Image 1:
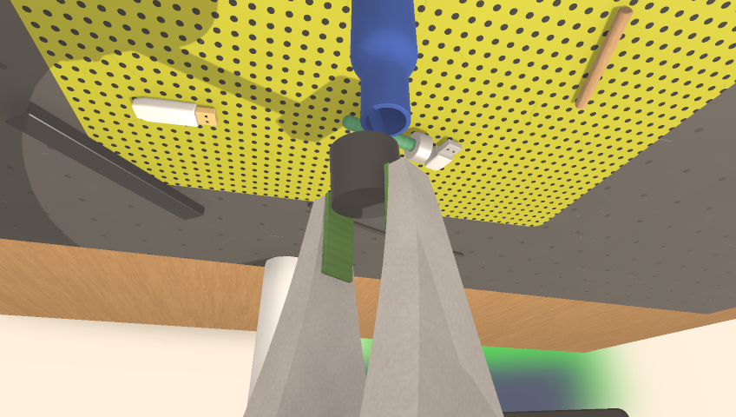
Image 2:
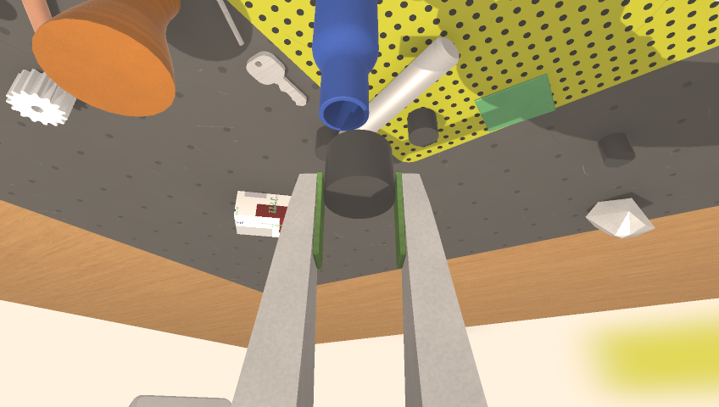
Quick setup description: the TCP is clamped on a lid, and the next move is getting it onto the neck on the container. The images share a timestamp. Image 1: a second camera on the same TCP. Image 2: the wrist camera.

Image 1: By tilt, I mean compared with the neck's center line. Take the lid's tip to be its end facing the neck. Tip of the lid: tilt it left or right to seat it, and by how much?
Right by 4°
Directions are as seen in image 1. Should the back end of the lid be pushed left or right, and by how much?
Left, 4°
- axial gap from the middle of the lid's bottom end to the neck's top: 10.9 mm
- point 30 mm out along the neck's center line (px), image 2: x=341, y=200
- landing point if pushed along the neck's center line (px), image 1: x=364, y=121
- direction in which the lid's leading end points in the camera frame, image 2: [-0.01, -0.82, 0.57]
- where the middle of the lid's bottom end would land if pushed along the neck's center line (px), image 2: x=358, y=125
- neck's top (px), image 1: x=385, y=122
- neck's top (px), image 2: x=343, y=115
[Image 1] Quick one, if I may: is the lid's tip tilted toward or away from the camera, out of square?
Toward
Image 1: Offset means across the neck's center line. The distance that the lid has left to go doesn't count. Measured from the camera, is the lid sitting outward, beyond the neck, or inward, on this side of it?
Inward
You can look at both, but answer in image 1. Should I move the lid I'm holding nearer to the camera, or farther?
I should move it farther.
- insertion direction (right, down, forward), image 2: [0.00, -0.88, 0.47]
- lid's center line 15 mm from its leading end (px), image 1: x=367, y=196
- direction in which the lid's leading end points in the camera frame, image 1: [-0.07, -0.92, 0.38]
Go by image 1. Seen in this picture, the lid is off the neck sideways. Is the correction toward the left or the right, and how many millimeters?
Toward the right, 6.5 mm
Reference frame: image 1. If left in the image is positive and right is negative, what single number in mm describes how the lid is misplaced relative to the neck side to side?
+6.5 mm
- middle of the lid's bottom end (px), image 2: x=358, y=153
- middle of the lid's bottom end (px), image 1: x=364, y=150
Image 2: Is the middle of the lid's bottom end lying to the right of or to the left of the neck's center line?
right
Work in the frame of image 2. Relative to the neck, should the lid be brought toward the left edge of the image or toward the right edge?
It should be brought toward the left edge.
